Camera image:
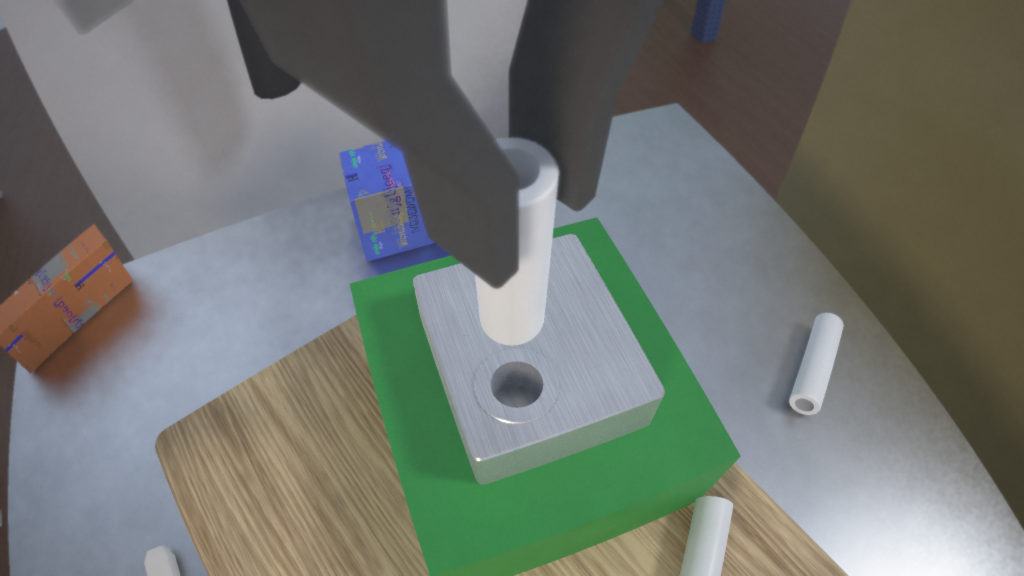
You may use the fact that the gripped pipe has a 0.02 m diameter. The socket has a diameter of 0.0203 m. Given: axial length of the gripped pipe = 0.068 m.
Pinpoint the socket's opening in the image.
x=516, y=384

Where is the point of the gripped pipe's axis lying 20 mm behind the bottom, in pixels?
x=511, y=283

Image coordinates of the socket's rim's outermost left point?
x=490, y=383

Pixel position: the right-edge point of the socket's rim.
x=543, y=384

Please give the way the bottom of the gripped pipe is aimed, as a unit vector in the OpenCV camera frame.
[0.00, 0.50, 0.86]

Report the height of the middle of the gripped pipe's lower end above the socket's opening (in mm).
49.4 mm

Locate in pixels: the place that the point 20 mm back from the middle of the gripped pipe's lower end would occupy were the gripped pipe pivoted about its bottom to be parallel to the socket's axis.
x=512, y=275

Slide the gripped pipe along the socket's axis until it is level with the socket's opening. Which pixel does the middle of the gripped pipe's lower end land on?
x=511, y=390

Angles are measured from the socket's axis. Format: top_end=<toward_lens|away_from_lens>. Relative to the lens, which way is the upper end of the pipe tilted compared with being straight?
top_end=toward_lens

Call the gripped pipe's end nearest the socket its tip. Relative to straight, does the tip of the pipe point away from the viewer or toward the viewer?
away

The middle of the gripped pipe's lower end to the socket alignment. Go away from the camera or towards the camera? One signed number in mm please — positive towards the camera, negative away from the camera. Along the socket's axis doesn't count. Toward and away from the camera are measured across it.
-2.7

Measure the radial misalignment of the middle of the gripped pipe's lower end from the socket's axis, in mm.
3.4 mm
